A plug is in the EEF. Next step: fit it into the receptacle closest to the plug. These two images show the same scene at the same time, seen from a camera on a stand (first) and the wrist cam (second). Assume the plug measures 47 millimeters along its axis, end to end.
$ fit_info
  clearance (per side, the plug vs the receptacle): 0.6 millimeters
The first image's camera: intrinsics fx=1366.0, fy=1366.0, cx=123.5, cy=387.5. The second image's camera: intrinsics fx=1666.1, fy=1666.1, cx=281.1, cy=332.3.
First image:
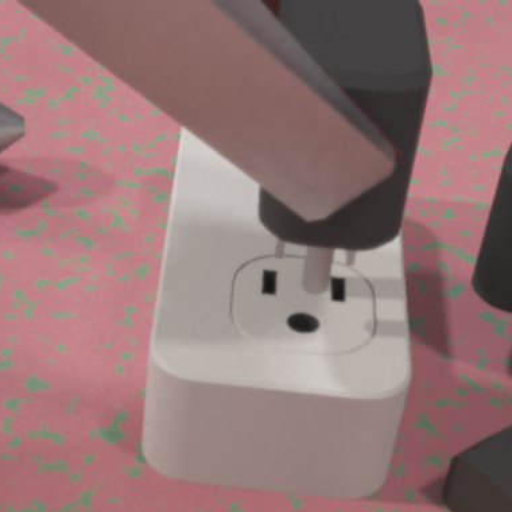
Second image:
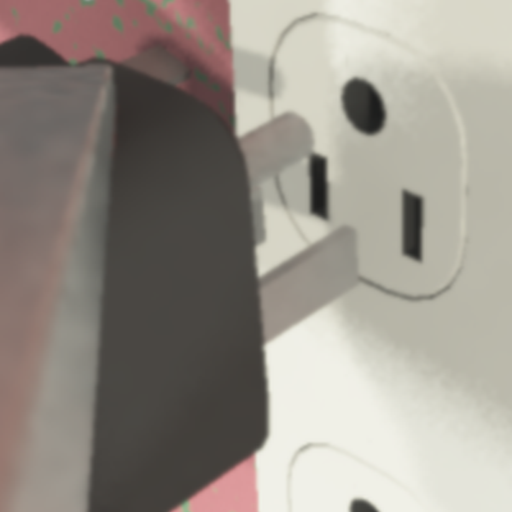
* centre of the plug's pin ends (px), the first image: (314, 269)
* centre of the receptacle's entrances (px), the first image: (303, 302)
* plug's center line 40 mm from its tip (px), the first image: (348, 62)
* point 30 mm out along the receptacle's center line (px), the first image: (327, 162)
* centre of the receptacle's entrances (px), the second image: (364, 160)
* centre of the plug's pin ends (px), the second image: (303, 186)
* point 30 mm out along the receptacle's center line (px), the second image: (136, 280)
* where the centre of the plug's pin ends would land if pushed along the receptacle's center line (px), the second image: (357, 158)
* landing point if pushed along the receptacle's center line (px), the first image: (308, 303)
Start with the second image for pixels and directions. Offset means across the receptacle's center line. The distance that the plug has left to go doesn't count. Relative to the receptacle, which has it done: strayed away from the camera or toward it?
away
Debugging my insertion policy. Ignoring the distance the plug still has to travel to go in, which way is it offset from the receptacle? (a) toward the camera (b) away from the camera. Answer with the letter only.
b
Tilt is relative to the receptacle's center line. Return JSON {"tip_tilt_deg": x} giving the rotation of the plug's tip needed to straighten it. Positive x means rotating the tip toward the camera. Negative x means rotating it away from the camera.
{"tip_tilt_deg": -1.5}
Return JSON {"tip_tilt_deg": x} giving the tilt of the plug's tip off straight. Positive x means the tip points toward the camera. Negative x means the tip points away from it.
{"tip_tilt_deg": 1.5}
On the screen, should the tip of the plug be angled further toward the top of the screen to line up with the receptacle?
No
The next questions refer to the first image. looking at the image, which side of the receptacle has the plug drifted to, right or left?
right
